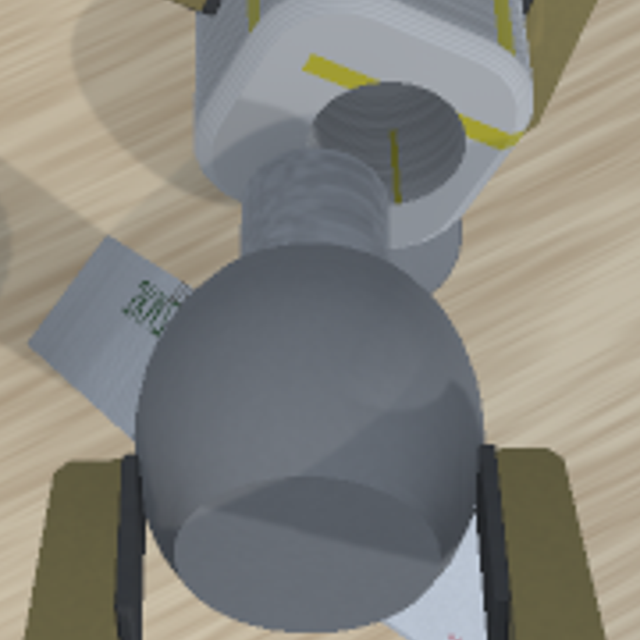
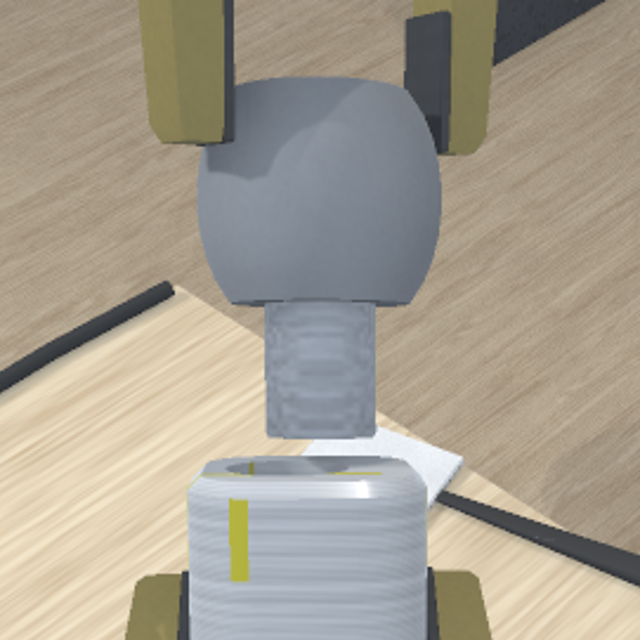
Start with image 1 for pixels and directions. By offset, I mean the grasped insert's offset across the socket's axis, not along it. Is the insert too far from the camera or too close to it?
Too far from the camera, by 3 mm.
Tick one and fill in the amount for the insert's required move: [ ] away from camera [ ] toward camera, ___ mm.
Toward camera, 3 mm
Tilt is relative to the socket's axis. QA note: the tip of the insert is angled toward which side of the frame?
Right
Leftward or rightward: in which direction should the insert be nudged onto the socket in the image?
Rightward
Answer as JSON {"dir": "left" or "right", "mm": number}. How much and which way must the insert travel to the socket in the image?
{"dir": "right", "mm": 6}
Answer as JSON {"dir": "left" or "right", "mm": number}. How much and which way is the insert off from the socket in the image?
{"dir": "left", "mm": 6}
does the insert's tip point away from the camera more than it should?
no
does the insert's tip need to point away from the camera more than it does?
yes
